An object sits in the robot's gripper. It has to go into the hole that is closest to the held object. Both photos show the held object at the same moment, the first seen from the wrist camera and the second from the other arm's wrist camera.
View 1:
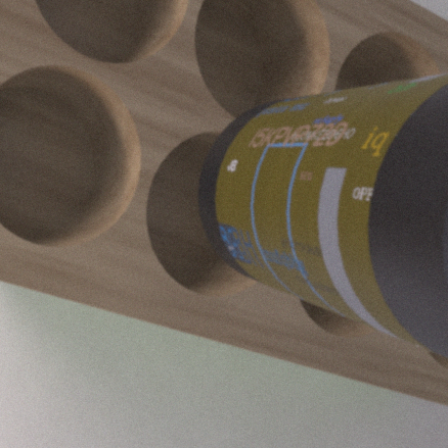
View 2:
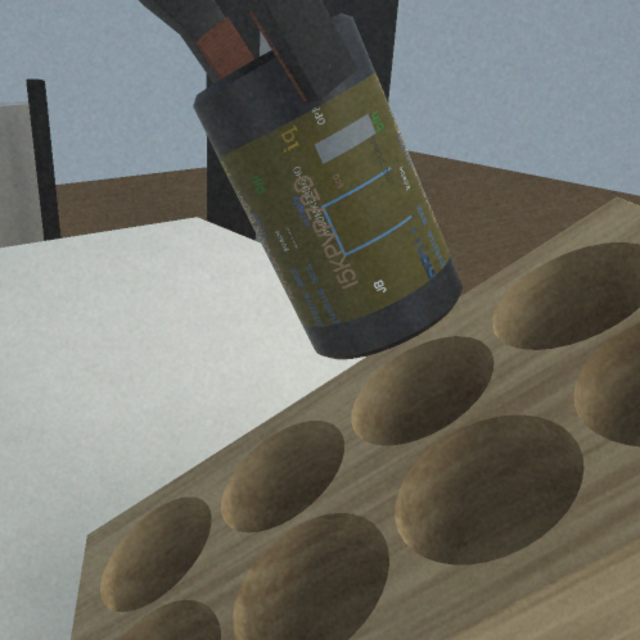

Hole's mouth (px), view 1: (220, 213)
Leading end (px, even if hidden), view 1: (281, 192)
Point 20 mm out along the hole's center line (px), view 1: (264, 214)
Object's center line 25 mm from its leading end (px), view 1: (343, 199)
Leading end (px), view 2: (388, 321)
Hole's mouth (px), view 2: (418, 388)
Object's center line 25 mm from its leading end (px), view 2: (353, 246)
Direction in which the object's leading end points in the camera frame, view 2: [0.46, 0.83, 0.31]
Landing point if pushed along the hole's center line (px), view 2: (432, 389)
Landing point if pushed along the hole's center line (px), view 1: (214, 194)

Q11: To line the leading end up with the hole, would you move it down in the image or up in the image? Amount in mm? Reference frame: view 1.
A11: 5.6 mm down

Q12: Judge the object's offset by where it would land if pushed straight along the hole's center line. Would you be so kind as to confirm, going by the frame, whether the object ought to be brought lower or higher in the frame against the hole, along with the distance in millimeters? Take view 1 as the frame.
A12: Lower, 5.6 mm

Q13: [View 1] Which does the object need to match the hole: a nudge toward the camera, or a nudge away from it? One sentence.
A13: It needs a nudge away from the camera.

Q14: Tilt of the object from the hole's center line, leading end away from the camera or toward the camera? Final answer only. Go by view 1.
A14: Away

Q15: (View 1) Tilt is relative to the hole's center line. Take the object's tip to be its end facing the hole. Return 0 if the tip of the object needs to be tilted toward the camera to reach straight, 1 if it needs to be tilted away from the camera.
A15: 0

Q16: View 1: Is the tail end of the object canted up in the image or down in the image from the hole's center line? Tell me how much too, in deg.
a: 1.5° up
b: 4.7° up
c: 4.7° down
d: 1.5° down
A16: c

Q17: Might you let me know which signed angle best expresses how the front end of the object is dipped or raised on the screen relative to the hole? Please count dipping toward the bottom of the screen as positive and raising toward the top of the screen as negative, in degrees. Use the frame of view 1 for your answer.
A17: -4.7°
